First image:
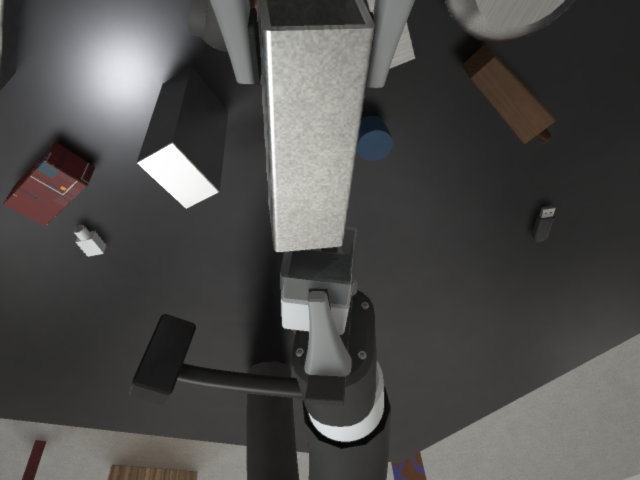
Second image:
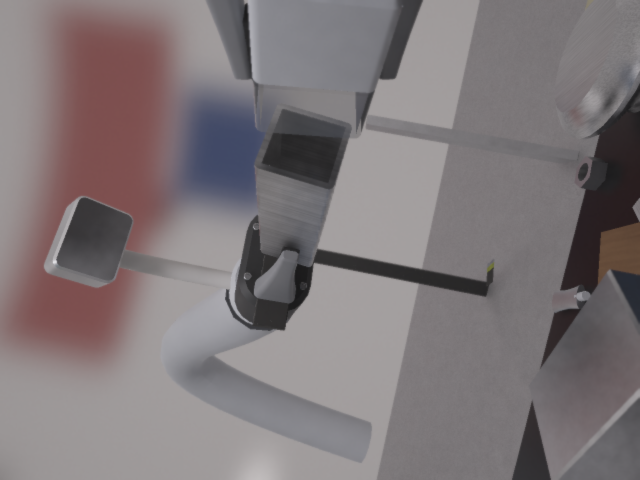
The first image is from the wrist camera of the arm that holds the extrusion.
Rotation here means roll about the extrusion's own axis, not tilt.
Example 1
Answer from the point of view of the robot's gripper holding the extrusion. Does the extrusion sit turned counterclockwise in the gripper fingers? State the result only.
Yes
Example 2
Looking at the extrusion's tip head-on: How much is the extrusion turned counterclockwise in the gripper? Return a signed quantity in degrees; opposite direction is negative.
-9
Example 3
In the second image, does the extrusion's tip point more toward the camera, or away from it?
Toward
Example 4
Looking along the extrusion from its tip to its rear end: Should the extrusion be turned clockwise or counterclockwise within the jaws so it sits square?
Counterclockwise
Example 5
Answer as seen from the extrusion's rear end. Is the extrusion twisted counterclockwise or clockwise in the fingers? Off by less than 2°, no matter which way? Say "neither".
Counterclockwise
